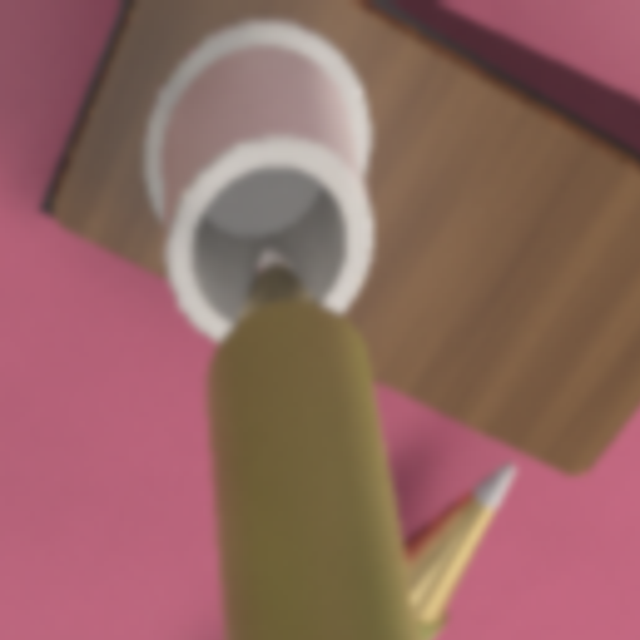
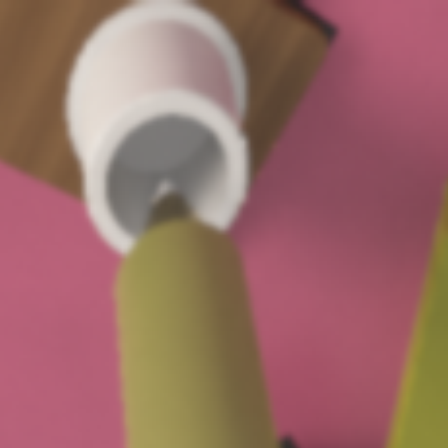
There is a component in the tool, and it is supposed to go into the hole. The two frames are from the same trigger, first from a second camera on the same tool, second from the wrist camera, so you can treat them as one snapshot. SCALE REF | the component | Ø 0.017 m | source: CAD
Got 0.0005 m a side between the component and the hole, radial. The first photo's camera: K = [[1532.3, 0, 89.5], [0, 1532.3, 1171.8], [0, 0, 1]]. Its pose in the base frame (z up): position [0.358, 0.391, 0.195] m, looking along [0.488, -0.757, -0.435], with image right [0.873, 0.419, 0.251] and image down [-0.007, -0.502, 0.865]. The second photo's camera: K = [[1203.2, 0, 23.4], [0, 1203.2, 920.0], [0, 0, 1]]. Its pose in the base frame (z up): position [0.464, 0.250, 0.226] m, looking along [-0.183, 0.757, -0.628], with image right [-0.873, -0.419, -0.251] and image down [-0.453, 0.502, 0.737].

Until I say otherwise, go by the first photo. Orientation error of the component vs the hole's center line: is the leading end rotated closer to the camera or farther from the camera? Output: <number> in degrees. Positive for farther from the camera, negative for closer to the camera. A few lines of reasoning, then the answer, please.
If it were straight, the component would be seen about 26° from end-on
It's seen about 26° from end-on
Its back end leans 26 - 26 = 0°
=> 0

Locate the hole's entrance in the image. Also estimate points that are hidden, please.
(269, 251)

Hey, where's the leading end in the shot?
(270, 257)

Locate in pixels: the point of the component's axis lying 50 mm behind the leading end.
(304, 520)

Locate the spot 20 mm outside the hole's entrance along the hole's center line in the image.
(281, 345)

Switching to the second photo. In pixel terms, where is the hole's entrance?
(166, 182)

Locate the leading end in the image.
(166, 187)

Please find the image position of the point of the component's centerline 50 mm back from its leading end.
(194, 393)

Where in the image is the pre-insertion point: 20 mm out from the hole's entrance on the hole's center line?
(176, 255)

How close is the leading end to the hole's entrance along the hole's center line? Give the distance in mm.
1.4 mm

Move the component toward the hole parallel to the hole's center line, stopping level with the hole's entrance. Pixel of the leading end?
(166, 182)

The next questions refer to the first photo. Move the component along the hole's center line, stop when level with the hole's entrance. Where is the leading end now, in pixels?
(269, 251)

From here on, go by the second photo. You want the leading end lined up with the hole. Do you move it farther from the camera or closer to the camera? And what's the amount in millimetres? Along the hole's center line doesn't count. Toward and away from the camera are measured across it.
0.0 mm
